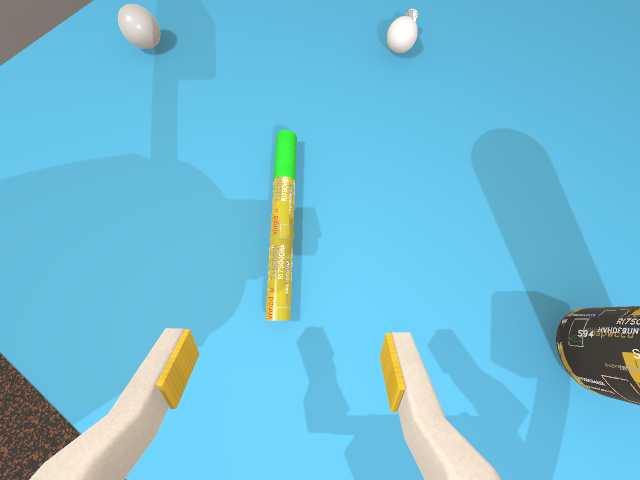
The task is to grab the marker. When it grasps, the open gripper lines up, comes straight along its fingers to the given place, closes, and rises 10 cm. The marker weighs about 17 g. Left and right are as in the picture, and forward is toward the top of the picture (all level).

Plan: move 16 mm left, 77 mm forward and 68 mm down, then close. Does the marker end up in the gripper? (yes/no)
yes

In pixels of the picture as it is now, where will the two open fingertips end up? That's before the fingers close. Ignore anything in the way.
[229, 217] and [330, 220]

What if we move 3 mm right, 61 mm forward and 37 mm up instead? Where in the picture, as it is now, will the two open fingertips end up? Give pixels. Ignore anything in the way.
[181, 143] and [406, 148]

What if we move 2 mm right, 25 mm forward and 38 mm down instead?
[236, 286] and [366, 289]

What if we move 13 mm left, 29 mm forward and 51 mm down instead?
[217, 283] and [337, 285]

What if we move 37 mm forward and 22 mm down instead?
[224, 259] and [366, 262]

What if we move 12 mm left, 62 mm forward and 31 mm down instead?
[212, 219] and [340, 221]

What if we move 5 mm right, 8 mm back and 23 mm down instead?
[226, 357] and [383, 359]

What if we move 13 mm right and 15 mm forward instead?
[233, 302] and [412, 305]

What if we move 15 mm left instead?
[155, 341] and [342, 344]
